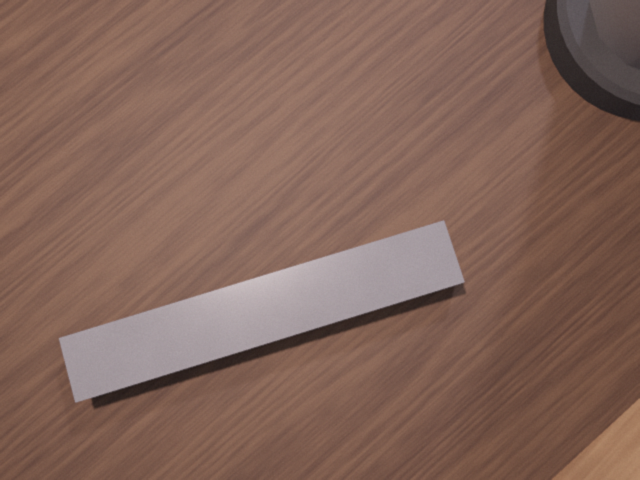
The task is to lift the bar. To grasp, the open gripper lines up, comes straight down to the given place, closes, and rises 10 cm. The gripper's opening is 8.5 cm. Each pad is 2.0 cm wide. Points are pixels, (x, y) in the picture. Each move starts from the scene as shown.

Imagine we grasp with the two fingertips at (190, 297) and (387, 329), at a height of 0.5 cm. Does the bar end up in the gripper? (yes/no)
no

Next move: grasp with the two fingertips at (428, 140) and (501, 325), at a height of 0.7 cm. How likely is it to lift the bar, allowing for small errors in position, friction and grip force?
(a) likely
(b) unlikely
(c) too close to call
c

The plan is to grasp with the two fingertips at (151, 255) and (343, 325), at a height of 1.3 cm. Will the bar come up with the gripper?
No
